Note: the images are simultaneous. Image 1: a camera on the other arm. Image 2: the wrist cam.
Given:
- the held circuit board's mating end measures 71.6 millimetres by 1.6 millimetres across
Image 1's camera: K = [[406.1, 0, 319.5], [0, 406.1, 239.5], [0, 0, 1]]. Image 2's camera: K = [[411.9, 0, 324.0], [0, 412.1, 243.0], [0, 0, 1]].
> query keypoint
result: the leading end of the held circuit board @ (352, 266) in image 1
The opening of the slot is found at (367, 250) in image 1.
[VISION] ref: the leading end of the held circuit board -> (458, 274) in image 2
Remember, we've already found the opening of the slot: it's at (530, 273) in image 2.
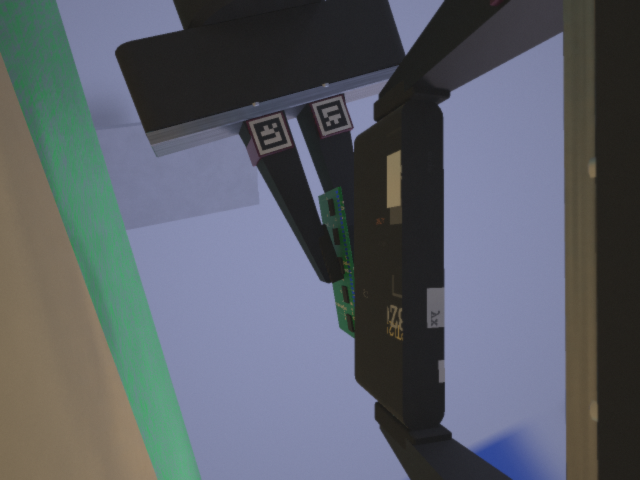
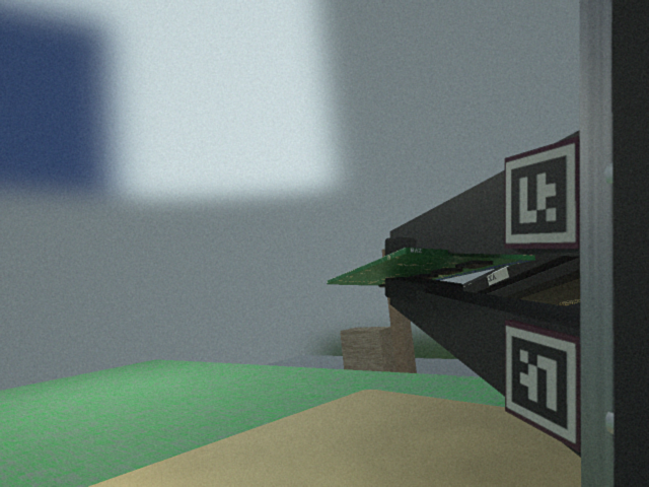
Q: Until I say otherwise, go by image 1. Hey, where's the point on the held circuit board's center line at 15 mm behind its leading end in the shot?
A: (342, 264)
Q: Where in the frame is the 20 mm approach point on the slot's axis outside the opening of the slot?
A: (349, 249)
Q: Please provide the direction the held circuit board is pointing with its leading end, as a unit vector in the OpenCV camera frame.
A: [0.24, -0.01, -0.97]
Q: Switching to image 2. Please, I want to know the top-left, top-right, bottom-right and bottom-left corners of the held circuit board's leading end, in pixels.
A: (412, 282), (531, 255), (531, 260), (412, 286)
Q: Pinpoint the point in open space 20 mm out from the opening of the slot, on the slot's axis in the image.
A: (480, 273)
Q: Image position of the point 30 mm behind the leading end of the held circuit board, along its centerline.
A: (377, 271)
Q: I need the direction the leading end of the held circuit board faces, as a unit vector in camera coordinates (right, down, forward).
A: [0.97, 0.05, 0.25]
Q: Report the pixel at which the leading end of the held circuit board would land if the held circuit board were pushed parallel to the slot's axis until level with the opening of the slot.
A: (514, 273)
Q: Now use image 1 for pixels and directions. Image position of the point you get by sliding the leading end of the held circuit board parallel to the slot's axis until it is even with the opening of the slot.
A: (373, 269)
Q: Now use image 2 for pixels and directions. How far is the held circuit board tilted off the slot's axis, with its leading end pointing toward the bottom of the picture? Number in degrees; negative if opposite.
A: 3
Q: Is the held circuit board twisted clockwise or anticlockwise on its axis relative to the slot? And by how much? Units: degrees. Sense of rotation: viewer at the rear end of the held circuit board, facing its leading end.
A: Clockwise, 9°
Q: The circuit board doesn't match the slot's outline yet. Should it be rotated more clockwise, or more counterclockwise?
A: It should be rotated more counterclockwise.
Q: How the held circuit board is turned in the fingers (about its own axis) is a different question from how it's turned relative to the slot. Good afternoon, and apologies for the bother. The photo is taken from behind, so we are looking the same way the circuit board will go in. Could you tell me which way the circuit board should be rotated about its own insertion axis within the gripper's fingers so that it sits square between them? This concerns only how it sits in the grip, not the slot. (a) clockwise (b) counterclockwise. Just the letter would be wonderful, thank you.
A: a
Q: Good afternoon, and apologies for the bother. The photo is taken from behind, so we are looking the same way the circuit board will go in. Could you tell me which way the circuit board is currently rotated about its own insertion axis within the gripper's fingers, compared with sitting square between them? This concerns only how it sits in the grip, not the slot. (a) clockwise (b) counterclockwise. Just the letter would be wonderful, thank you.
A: b
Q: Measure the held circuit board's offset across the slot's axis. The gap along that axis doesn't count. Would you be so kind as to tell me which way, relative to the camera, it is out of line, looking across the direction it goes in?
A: Away from the camera
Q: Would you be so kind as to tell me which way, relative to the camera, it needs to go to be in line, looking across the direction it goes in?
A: Toward the camera
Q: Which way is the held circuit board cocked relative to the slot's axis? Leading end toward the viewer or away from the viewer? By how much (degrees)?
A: Toward, 1°
